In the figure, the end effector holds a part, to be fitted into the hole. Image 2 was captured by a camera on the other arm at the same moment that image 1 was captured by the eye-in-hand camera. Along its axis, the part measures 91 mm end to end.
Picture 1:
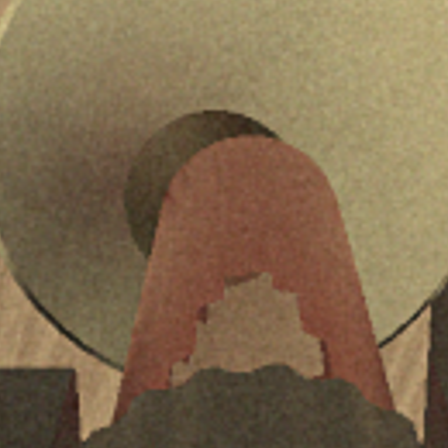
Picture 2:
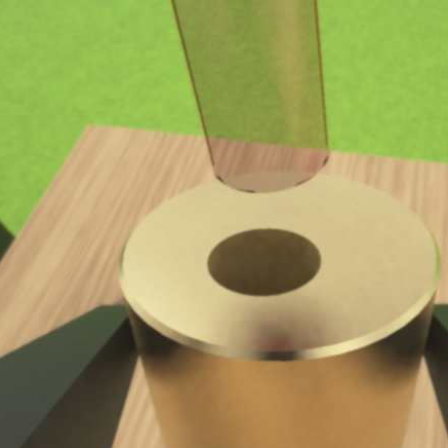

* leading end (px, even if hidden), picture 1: (250, 222)
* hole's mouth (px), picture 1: (214, 200)
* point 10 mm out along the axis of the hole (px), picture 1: (224, 214)
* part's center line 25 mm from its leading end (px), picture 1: (251, 291)
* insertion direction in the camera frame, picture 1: [-0.09, -0.12, 0.99]
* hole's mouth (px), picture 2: (264, 259)
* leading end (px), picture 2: (271, 164)
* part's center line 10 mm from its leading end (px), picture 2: (260, 99)
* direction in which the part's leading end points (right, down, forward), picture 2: [0.15, 0.78, 0.61]
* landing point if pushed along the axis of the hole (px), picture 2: (274, 257)
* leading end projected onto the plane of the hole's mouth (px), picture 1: (230, 196)
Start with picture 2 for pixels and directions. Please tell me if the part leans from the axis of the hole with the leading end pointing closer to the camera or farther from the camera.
farther
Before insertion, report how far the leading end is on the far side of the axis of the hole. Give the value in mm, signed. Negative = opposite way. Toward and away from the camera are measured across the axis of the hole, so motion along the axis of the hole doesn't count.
0.3
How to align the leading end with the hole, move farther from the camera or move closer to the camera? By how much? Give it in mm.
0.3 mm closer
